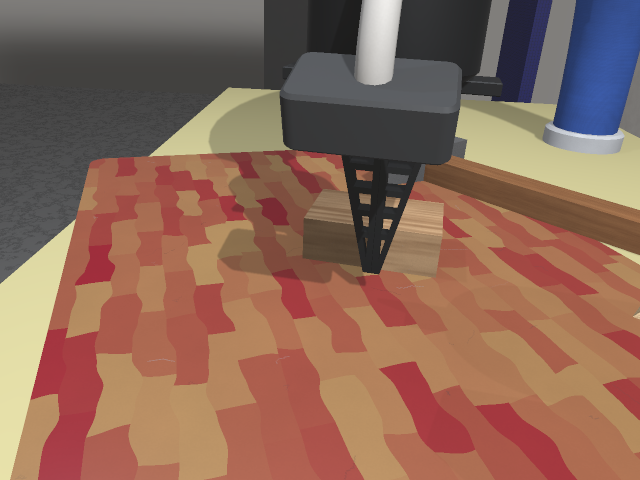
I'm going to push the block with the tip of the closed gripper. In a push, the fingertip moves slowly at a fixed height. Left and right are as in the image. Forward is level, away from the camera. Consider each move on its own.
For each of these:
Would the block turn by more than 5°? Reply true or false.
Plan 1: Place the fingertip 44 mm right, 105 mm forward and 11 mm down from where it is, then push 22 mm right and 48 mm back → true
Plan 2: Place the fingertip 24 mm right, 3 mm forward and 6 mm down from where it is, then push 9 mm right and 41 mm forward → true
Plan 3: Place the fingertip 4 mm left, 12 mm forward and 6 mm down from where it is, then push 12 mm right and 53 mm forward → false
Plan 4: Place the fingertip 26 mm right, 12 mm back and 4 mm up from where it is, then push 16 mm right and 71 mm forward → true
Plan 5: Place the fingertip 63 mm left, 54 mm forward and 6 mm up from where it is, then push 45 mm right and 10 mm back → true
